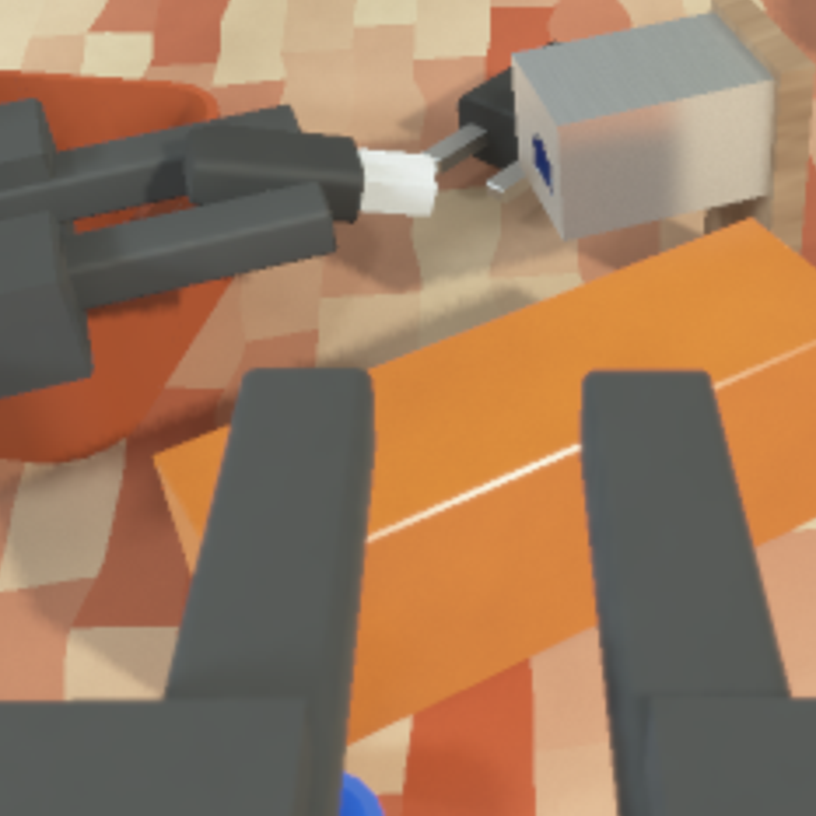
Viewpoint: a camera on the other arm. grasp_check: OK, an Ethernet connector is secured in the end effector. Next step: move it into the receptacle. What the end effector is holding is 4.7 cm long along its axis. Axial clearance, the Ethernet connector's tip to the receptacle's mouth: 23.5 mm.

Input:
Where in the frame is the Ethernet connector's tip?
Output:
(428, 186)
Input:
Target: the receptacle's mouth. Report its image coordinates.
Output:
(542, 164)
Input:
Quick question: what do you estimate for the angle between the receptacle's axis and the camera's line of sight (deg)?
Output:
77
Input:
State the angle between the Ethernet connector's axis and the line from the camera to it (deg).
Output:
74
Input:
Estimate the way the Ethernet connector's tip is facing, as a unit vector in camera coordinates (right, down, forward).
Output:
[0.94, 0.02, 0.34]
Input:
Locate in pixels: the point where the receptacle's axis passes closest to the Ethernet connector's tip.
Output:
(429, 189)
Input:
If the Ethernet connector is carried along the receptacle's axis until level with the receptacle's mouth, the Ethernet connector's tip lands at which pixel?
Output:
(540, 161)
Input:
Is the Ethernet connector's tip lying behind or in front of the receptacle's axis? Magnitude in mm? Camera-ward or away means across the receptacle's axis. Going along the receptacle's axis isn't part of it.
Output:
Can't tell exactly from this view: somewhere between 5.0 mm in front and 8.0 mm behind. A closer look or another angle would help.
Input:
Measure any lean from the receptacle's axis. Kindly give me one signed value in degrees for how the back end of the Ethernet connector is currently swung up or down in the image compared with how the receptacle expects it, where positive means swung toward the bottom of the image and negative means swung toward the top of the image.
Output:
-16°
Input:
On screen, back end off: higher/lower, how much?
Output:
Higher, 16°
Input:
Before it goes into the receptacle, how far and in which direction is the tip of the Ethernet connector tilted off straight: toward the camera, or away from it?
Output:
8° away from the camera
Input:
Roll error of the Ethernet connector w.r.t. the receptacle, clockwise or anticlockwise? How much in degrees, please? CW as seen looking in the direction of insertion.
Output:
Hard to tell from this view: probably between 21° clockwise and 7° anticlockwise. A closer look or another angle would help.
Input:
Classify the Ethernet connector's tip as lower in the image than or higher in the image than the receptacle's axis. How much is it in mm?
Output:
0.7 mm higher
